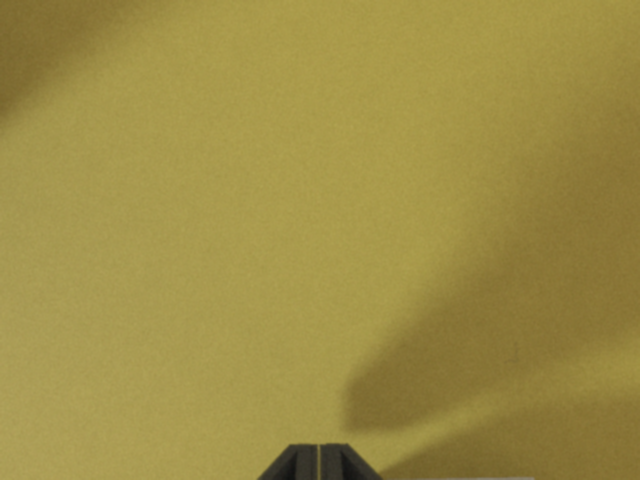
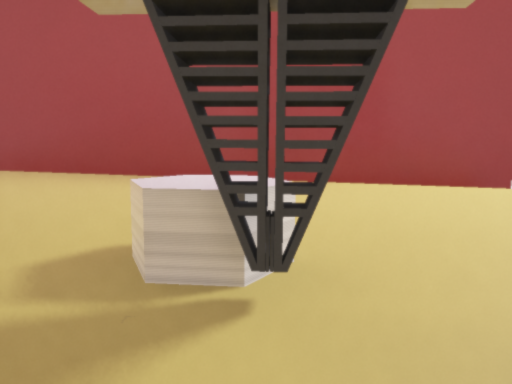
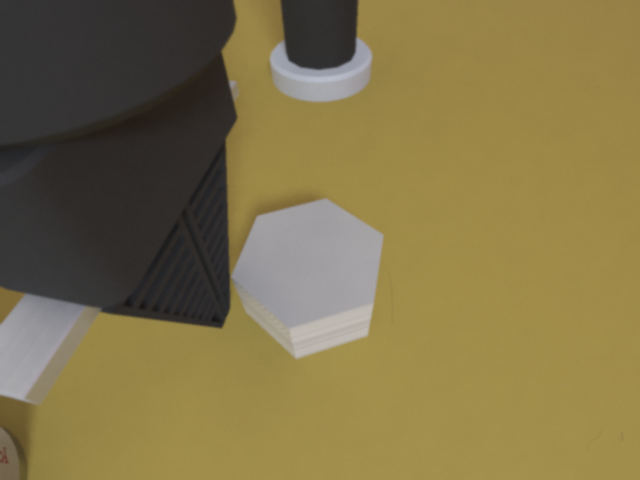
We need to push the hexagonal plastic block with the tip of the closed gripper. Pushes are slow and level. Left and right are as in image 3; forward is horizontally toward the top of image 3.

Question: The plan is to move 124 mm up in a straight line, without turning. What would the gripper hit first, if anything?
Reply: Nothing
